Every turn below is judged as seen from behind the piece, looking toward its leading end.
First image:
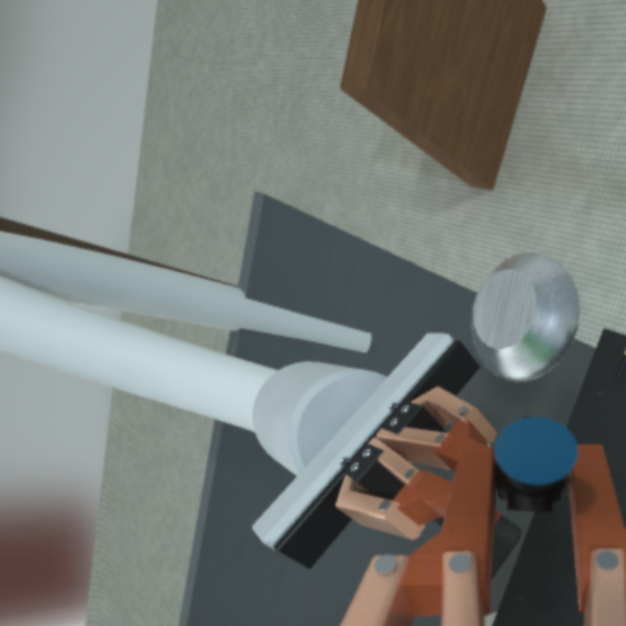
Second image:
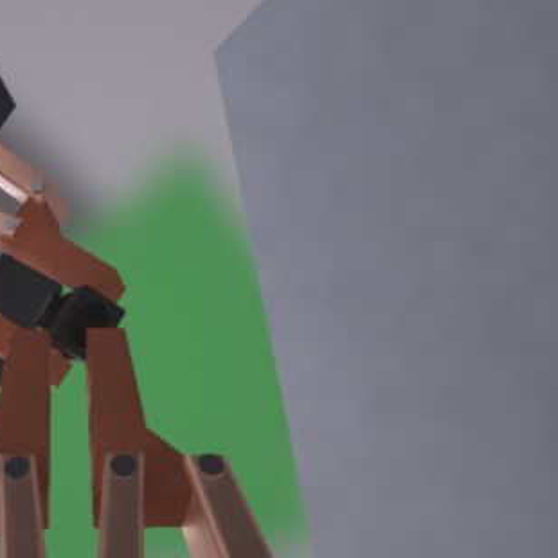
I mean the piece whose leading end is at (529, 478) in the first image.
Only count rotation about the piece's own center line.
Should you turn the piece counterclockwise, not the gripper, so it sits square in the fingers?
Yes

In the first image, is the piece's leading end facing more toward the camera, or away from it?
Away
